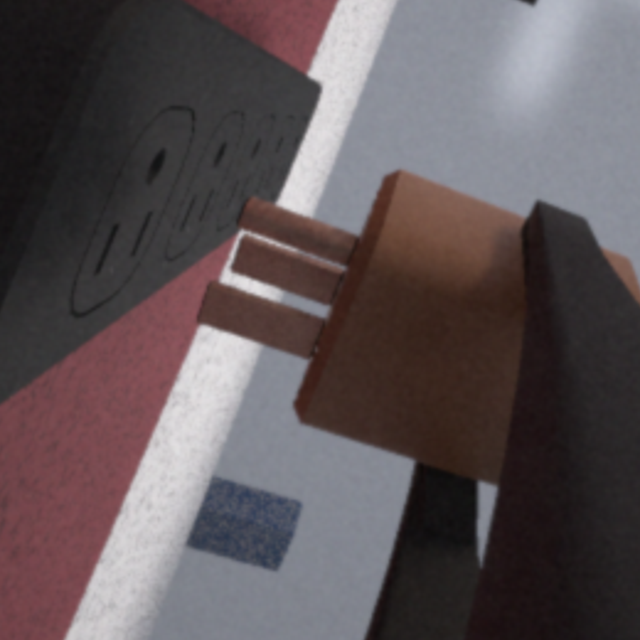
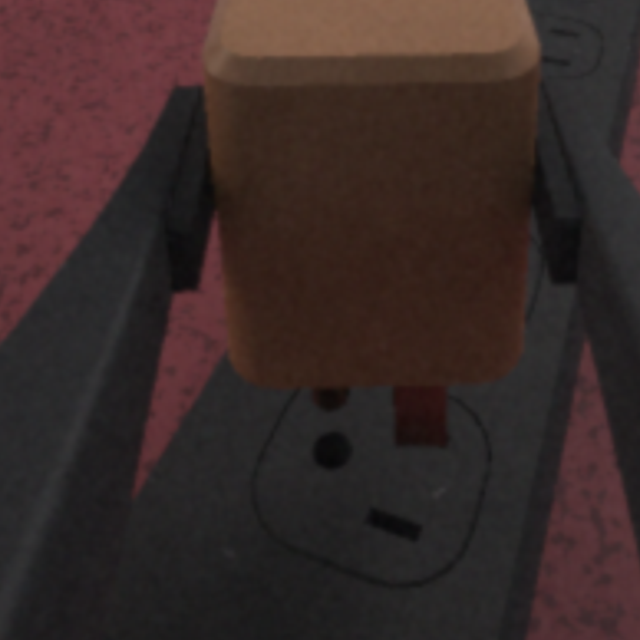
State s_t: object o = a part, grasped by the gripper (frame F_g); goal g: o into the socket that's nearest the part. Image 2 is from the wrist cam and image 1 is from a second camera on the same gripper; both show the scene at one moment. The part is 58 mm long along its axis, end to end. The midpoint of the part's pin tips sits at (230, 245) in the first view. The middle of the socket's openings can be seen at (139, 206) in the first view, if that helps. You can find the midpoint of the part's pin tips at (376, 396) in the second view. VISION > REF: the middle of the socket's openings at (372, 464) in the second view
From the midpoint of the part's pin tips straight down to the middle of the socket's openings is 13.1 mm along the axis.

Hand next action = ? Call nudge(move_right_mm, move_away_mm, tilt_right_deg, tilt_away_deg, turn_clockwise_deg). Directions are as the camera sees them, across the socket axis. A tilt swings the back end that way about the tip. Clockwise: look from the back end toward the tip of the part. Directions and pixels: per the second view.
nudge(-0.7, 0.6, 0, 0, 21)
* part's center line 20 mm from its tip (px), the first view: (365, 294)
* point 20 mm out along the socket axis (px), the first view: (280, 256)
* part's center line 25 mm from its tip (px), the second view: (374, 241)
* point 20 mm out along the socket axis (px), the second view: (370, 352)
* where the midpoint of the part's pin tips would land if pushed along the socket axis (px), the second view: (378, 469)
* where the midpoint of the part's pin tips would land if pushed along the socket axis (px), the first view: (136, 212)

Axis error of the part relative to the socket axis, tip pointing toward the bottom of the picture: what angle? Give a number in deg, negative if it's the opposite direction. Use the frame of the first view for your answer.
0

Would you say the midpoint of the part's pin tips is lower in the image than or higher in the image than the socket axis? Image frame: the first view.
lower

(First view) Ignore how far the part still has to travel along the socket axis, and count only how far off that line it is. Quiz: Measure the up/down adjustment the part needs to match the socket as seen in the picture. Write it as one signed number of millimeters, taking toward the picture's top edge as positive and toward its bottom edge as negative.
+1 mm

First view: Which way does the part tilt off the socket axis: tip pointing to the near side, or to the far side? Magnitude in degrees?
0 degrees

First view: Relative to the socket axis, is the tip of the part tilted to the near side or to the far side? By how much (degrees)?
0 degrees
